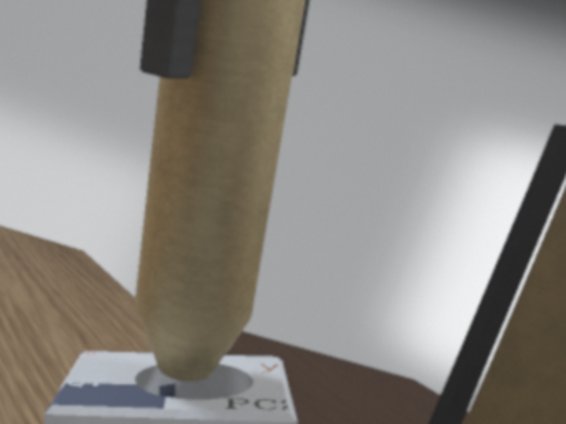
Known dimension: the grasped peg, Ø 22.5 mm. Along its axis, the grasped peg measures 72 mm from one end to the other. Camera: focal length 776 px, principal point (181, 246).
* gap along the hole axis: 1.7 mm
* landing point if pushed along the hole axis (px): (184, 376)
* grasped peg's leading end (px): (184, 367)
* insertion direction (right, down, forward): [-0.02, 0.99, 0.16]
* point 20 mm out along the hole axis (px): (195, 278)

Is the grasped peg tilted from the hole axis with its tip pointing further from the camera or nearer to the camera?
further

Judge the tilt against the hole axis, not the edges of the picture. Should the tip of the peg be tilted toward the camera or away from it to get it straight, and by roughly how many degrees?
Toward the camera, 11.1°

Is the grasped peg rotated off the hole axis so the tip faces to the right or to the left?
left

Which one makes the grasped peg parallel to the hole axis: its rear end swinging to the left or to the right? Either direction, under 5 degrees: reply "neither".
left

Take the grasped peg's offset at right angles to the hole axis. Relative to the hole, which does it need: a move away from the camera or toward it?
toward

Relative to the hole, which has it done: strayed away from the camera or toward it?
away
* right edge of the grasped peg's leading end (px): (212, 370)
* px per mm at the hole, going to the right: 5.1
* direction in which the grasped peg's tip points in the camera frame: [-0.12, 0.93, 0.34]
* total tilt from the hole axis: 12.7 degrees
